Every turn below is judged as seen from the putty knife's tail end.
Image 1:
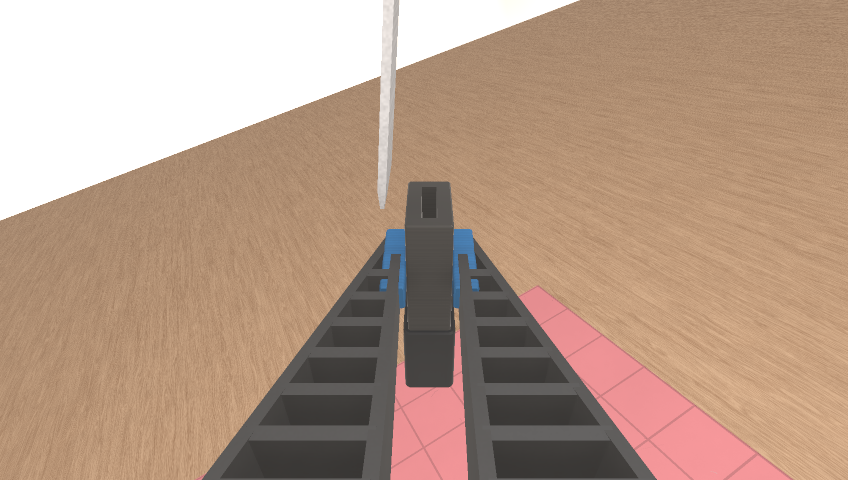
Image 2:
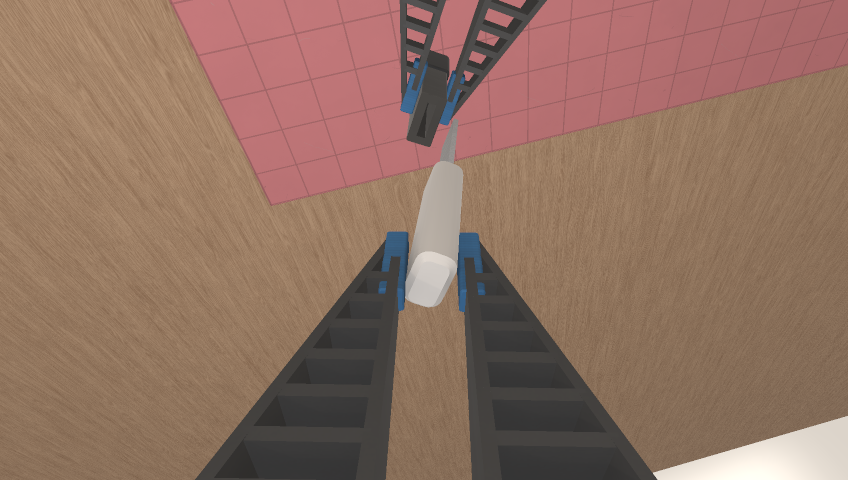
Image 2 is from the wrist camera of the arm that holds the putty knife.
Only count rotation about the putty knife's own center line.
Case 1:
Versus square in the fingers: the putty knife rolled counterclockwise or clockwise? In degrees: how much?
19.4° clockwise
